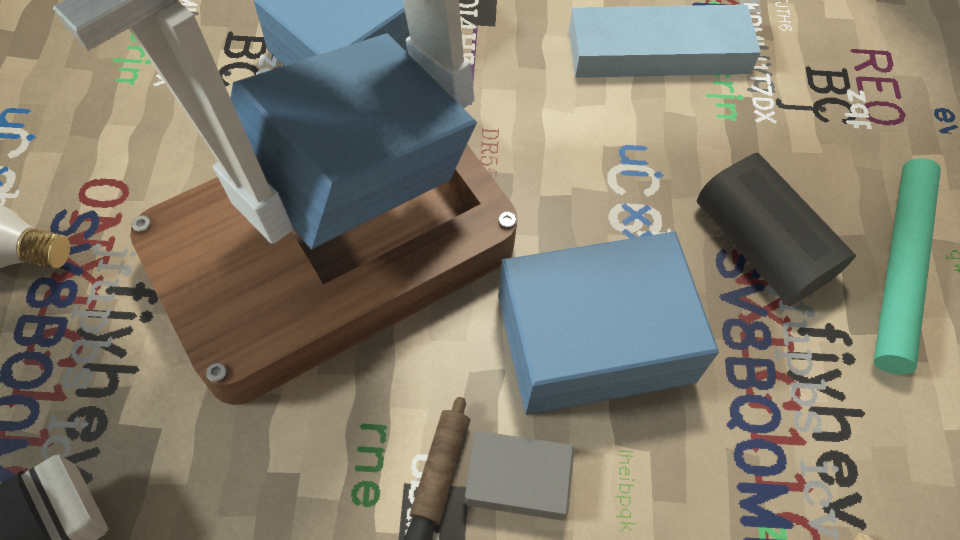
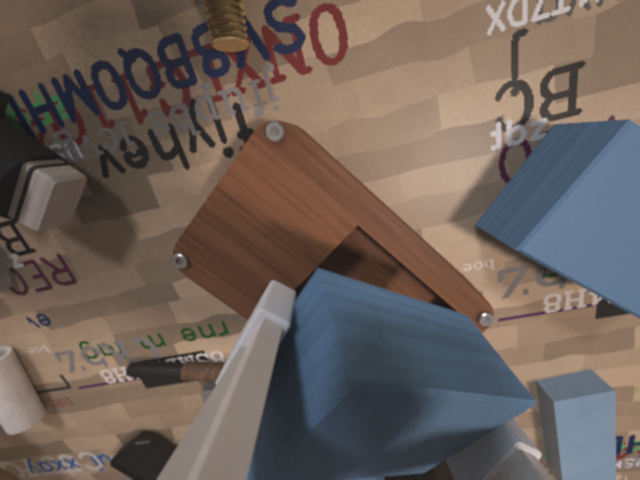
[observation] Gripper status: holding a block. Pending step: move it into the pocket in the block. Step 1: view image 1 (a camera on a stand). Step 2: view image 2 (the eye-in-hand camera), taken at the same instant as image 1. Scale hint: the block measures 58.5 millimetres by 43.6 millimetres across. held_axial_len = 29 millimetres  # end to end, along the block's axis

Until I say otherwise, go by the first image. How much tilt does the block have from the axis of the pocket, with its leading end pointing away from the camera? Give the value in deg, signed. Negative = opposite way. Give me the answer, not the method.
-6
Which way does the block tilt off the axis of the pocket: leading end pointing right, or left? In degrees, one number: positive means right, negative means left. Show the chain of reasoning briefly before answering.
Leading end at [341, 167]
20 mm back along its center line: [355, 122]
If it were straight, that would be at [333, 128]
The difference has a component of 22.9 px right
At about 3.37 px/mm, that's 22.9 / 3.37 = 6.8 mm
Its rear end leans asin(6.8 / 20) = 20° that way, so its leading end points left
Answer: -20
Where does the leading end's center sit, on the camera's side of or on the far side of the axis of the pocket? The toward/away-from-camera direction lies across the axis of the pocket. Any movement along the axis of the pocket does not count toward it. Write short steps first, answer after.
The first image: leading end at [341, 167], pocket at [372, 194]
The second image: leading end at [361, 338], pocket at [373, 311]
Let g be the gap along the axis, d the offset away from the first image's camera, and s the offset to the right in the first image
s ≈ -8.5 mm
In the first image it looks 9.7 mm out along the axis: 0.55 g + 0.83 d + 0.02 s = 9.7
In the second image it looks 7.6 mm out along the axis: 0.59 g - 0.22 d + 0.78 s = 7.6
Solving: g = 22.9 mm, d = -3.3 mm
Answer: Camera's side
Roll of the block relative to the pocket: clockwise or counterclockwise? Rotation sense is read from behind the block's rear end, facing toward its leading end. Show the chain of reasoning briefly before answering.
Across its leading end, its midline runs from [300, 124] to [382, 212]
Matched to the pocket, that would run from [311, 121] to [372, 216]
So it's rolled about 11° counterclockwise
Answer: Counterclockwise
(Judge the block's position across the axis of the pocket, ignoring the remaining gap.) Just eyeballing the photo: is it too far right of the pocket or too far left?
It's too far left.
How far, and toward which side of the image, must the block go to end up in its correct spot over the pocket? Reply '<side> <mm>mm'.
right 8.5mm
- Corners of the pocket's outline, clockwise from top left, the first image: [263, 184], [415, 113], [481, 203], [323, 284]
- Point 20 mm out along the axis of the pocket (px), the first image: [366, 160]
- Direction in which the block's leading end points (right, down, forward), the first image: [-0.34, 0.58, 0.74]
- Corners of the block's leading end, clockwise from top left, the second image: [318, 269], [461, 314], [387, 381], [252, 365]
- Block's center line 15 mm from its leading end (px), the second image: [378, 385]
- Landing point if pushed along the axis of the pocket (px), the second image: [356, 299]
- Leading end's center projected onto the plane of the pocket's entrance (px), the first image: [348, 206]
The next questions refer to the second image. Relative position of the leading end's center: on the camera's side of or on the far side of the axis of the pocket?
Camera's side
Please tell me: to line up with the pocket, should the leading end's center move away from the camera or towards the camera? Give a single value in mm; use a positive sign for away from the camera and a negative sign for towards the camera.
7.0
